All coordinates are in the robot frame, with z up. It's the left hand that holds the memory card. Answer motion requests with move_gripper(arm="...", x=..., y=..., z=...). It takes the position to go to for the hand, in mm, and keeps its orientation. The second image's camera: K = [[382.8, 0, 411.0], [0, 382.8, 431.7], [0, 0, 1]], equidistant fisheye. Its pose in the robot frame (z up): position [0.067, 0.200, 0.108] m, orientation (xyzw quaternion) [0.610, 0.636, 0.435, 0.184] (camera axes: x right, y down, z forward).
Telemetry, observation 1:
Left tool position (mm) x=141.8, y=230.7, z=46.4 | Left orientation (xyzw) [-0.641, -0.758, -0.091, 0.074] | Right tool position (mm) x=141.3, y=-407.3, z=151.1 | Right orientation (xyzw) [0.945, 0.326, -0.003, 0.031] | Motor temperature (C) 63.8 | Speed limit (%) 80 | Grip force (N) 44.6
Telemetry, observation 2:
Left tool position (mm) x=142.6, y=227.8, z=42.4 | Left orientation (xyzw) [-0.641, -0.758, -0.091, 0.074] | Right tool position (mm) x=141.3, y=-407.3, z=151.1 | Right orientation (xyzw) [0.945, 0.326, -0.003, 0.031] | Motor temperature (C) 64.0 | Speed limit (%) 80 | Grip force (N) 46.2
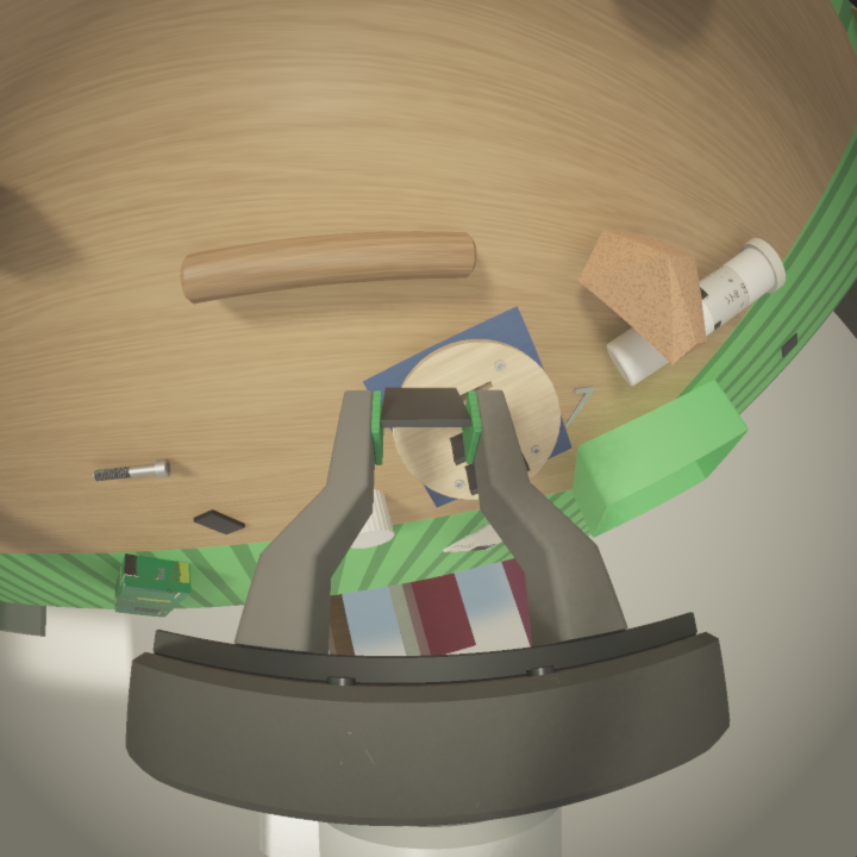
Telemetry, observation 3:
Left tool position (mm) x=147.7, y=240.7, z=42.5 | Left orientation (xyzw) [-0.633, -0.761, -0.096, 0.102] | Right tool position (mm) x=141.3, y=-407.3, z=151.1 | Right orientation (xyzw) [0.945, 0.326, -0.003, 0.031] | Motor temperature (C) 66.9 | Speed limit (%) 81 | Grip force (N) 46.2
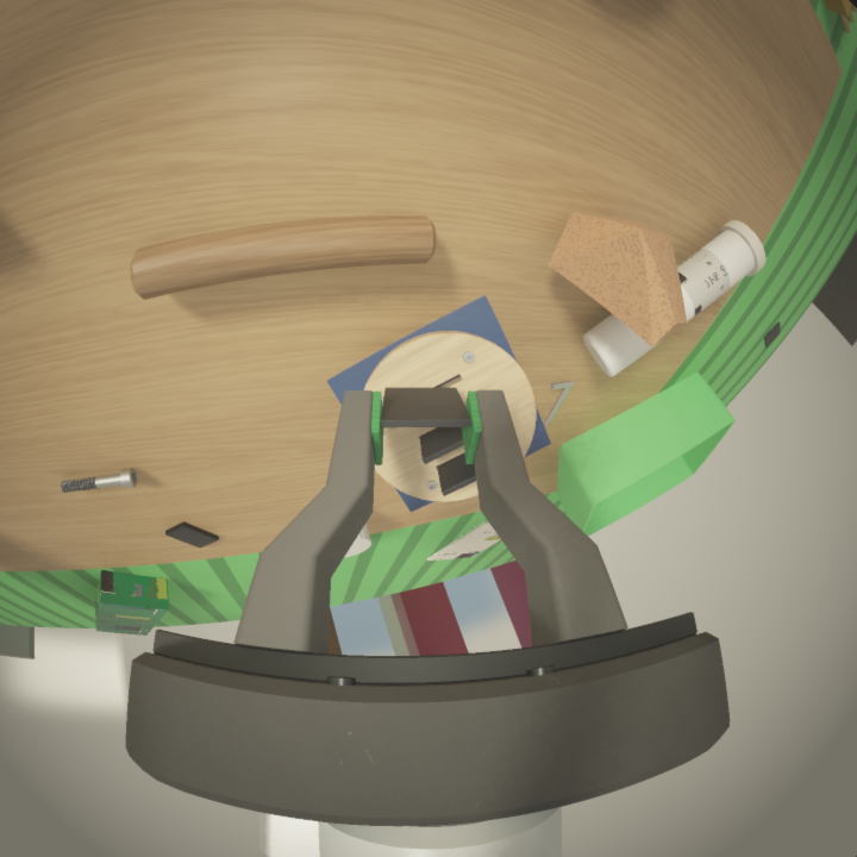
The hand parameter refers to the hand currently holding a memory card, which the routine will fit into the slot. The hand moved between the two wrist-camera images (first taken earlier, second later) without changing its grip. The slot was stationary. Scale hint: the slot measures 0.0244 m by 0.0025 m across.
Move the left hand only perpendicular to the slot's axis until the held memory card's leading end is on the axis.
move_gripper(arm="left", x=149.9, y=244.8, z=45.5)

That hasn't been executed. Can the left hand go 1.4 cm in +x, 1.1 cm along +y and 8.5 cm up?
move_gripper(arm="left", x=161.7, y=251.7, z=127.5)
